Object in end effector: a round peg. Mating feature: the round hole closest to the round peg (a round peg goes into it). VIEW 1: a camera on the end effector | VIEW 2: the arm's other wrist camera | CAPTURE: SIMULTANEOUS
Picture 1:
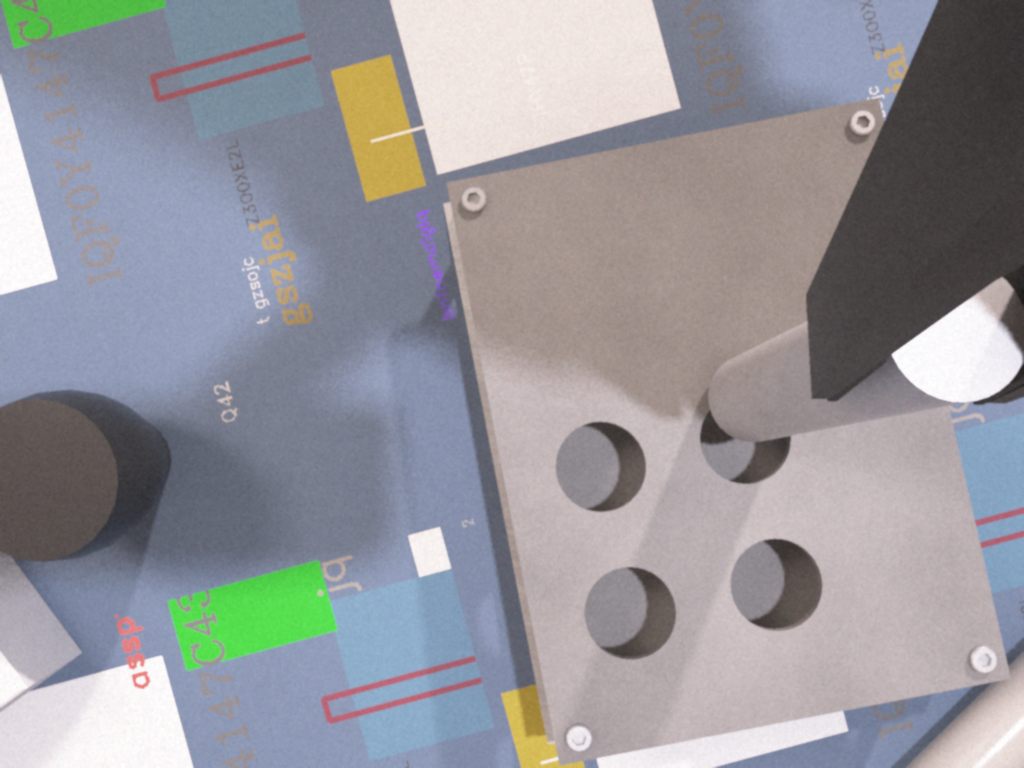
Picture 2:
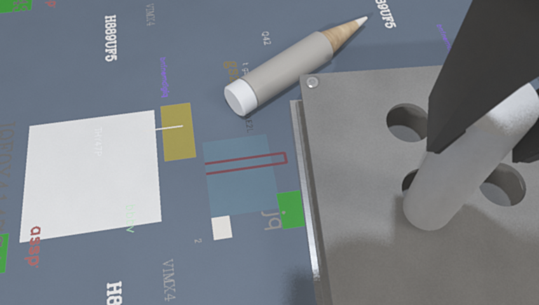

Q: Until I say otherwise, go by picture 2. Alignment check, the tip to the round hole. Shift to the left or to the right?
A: right

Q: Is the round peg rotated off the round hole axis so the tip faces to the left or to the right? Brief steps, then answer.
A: Tip at (427, 207)
50 mm back along its center line: (459, 159)
If it were straight, that would be at (473, 153)
The difference has a component of 13.9 px to the left
At about 3.05 px/mm, that's 13.9 / 3.05 = 4.6 mm
Its rear end leans asin(4.6 / 50) = 5° that way, so its tip points to the right
Answer: right

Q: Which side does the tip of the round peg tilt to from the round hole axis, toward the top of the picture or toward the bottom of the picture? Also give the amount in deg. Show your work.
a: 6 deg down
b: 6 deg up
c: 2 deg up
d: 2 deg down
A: Tip at (427, 207)
50 mm back along its center line: (459, 159)
If it were straight, that would be at (473, 153)
The difference has a component of 5.6 px toward the bottom of the picture
At about 2.81 px/mm, that's 5.6 / 2.81 = 2.0 mm
Its rear end leans asin(2.0 / 50) = 2° that way, so its tip points toward the top of the picture
Answer: c

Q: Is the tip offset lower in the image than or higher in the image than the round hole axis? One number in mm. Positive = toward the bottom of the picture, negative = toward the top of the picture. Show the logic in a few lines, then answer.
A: Tip at (427, 207), round hole at (425, 190)
Gap along the axis ≈ 3.5 mm
Pushed straight in, it lands at (424, 210)
Its miss has a component of 20.0 px toward the bottom of the picture
Scale that way ≈ 2.23 px/mm
Offset = 20.0 / 2.23 = 9.0 mm
Answer: 9.0
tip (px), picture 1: (751, 398)
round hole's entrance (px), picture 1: (745, 438)
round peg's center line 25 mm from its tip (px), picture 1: (791, 384)
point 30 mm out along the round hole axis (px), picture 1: (779, 436)
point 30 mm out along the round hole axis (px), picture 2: (449, 159)
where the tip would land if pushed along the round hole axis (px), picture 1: (748, 398)
